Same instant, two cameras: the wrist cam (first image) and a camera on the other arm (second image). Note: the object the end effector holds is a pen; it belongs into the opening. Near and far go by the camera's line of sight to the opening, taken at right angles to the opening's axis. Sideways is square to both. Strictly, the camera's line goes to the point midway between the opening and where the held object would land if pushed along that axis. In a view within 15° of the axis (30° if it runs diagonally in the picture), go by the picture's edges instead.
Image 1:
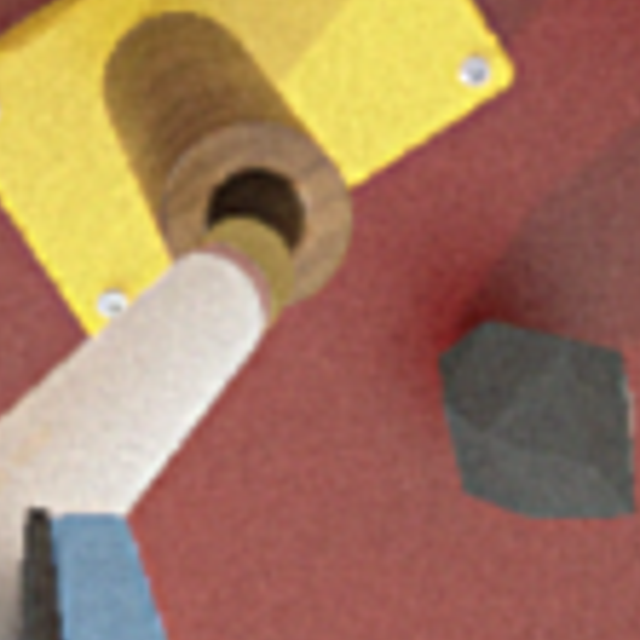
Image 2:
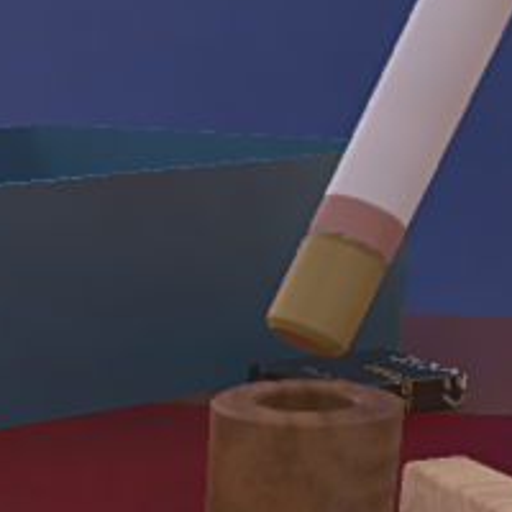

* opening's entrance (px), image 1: (257, 219)
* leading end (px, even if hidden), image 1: (248, 266)
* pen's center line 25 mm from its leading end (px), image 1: (188, 331)
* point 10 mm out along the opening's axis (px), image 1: (281, 260)
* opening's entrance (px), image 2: (306, 399)
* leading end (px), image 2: (302, 342)
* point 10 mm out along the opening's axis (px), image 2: (312, 317)
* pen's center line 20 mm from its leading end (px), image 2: (376, 189)
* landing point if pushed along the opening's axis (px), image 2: (298, 393)
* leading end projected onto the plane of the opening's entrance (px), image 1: (234, 239)
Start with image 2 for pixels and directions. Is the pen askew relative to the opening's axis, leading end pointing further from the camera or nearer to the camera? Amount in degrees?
22° nearer
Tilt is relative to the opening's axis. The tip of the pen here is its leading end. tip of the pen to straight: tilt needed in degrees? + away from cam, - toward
+22°
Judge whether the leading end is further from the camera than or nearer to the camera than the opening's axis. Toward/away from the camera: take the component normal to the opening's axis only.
further
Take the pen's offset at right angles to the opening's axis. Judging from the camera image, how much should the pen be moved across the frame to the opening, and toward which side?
1.0 mm toward the right
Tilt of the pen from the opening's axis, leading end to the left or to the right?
left
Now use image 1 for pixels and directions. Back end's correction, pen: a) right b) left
a
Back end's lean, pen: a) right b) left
b
